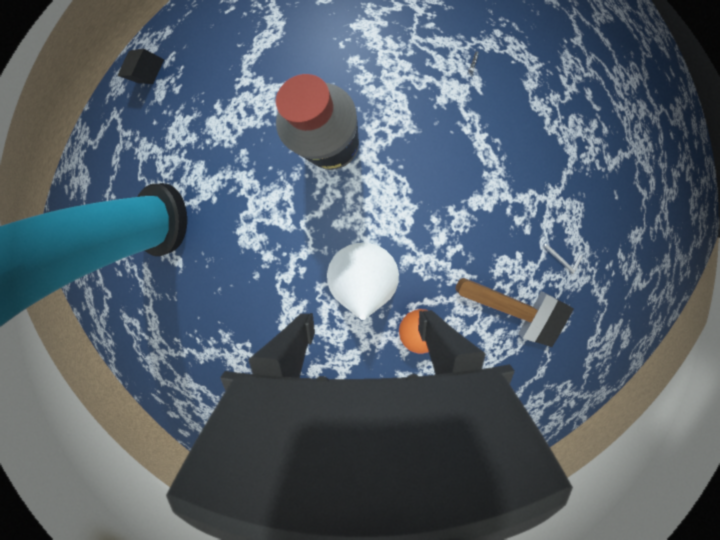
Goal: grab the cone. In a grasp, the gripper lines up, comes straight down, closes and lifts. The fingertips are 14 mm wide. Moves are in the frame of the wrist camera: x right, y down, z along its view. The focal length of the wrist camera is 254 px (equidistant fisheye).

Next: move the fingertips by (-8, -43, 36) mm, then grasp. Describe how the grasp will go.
The fingers miss it, and close on air.
